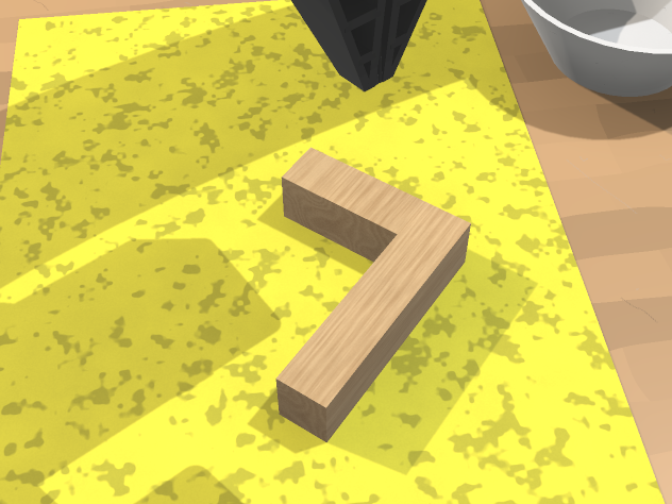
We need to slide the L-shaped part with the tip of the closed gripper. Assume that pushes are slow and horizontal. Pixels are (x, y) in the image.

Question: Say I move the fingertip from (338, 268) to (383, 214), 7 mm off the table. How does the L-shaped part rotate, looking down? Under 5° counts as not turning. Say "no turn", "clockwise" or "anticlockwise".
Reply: clockwise
